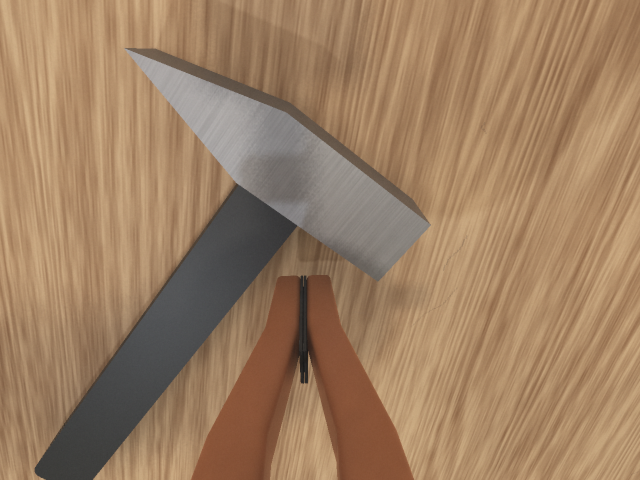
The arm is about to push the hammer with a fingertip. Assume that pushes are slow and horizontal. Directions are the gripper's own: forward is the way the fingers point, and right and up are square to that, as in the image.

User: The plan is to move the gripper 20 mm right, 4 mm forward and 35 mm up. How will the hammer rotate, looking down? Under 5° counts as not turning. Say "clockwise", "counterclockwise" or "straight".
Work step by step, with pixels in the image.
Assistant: The push goes from (304, 290) to (367, 186).
In the image, it goes mostly up.
The center of mass is at (288, 191). Projected to the push's height, it's at (287, 195).
The push's line passes right of the center of mass.
Pushing up, right of the center of mass, turns it counterclockwise.
Answer: counterclockwise
